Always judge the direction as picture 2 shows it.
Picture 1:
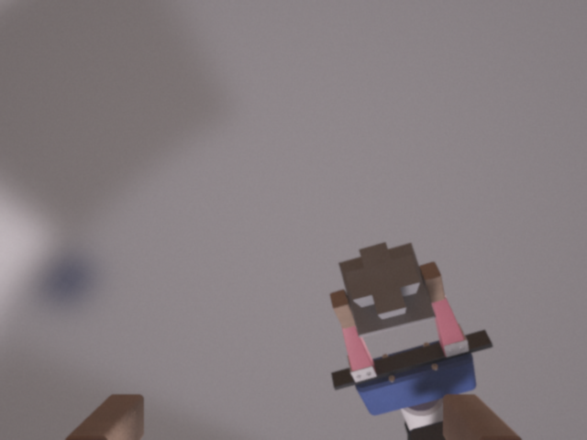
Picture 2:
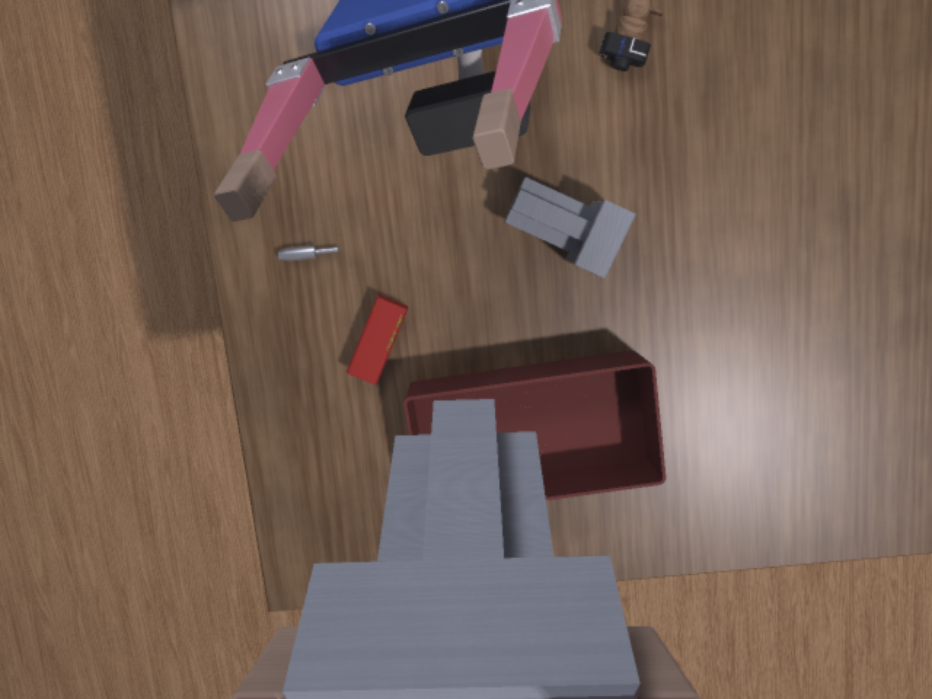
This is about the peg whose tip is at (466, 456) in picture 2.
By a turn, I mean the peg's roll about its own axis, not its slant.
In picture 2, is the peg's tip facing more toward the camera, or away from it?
Away
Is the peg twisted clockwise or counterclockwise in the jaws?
Counterclockwise
